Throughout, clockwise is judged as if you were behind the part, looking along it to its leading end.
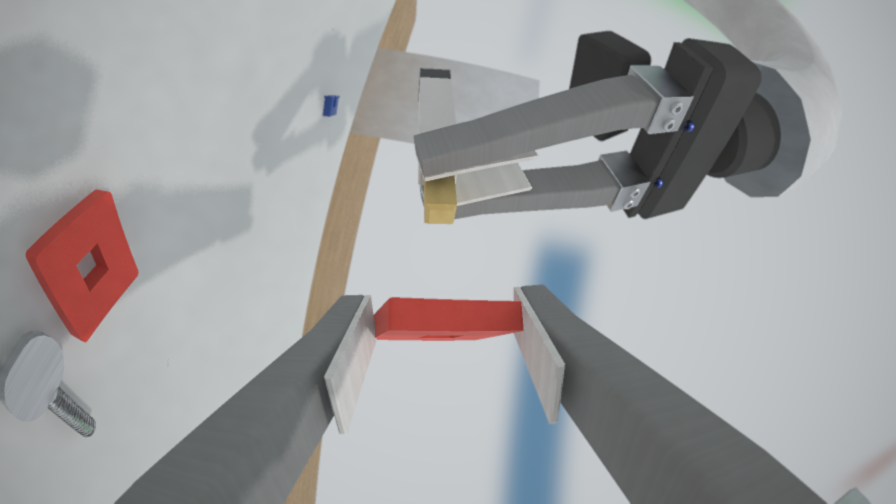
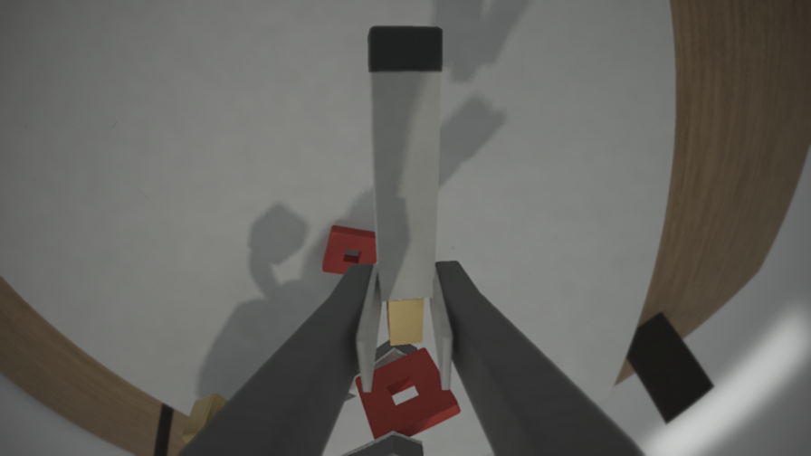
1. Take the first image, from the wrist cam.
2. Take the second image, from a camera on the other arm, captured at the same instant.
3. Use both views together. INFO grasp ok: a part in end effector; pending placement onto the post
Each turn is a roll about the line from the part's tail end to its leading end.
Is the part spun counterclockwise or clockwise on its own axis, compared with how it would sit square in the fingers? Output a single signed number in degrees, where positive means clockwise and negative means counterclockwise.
+19
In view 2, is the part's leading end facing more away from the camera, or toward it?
toward
